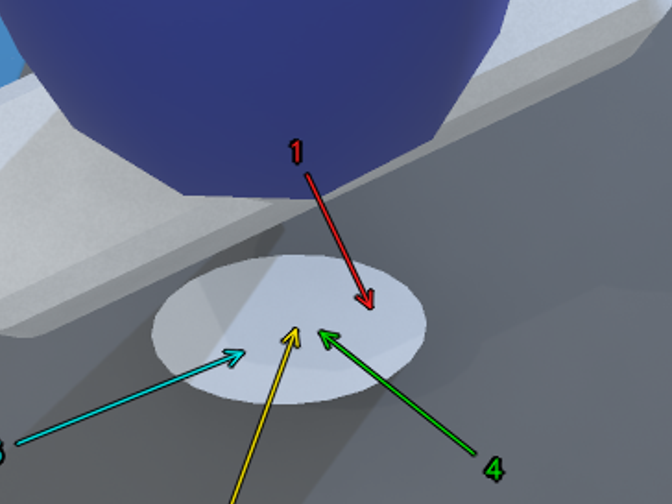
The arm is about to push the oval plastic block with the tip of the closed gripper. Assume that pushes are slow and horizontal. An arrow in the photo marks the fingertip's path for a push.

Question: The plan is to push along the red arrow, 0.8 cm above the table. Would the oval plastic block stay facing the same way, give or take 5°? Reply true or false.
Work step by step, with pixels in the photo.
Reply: The push goes from [307, 174] to [370, 307].
In the photo, it goes mostly down.
The center of mass is at [291, 331].
The push's line passes right of the center of mass.
Pushing down, right of the center of mass, turns it clockwise.
Answer: false
